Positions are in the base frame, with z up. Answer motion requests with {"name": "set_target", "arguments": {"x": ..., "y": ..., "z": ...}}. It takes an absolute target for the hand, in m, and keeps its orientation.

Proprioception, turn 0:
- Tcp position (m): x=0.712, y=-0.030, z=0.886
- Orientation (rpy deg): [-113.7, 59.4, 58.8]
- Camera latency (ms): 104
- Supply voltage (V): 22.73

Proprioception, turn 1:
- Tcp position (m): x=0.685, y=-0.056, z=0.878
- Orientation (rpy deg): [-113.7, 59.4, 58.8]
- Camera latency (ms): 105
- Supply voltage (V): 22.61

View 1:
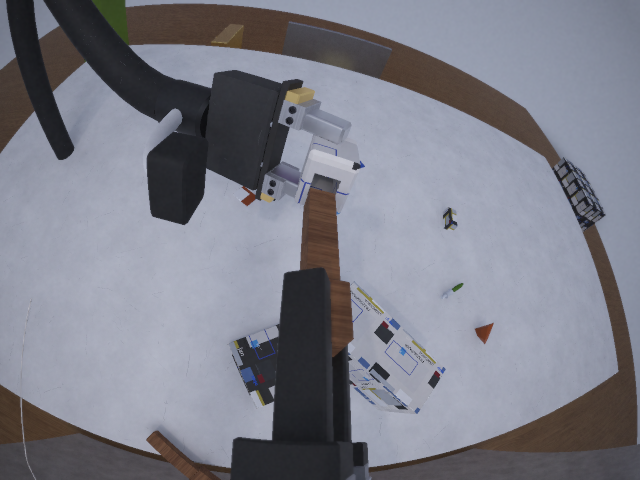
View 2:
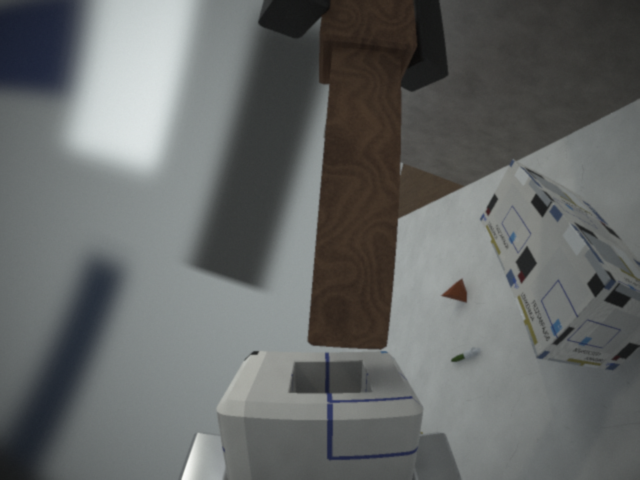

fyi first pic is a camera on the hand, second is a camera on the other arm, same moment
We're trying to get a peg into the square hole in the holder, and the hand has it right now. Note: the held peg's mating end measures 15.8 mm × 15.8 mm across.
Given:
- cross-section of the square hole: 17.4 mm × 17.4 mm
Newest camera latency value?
105 ms
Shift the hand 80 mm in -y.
{"name": "set_target", "arguments": {"x": 0.685, "y": -0.136, "z": 0.878}}
